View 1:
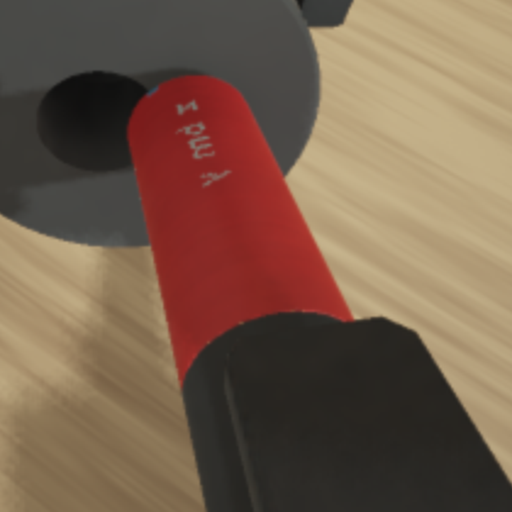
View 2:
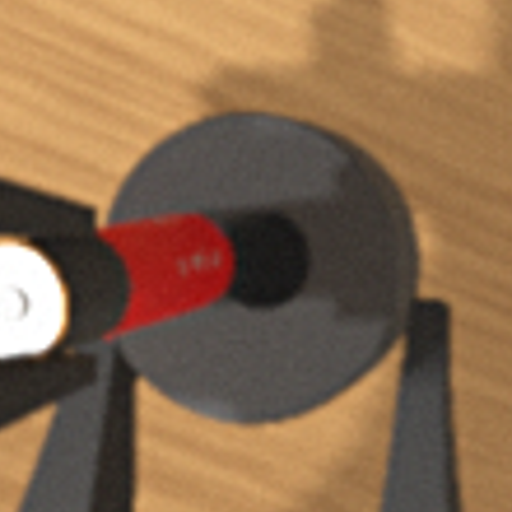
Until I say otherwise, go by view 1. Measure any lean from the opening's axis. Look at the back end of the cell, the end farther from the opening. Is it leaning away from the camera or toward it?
Toward it
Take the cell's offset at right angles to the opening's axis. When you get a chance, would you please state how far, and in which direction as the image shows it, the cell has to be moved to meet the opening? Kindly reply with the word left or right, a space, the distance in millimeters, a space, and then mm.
left 10.5 mm
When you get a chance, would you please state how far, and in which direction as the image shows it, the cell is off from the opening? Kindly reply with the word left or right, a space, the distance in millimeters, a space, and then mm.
right 10.5 mm
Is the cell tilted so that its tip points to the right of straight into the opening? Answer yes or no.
no
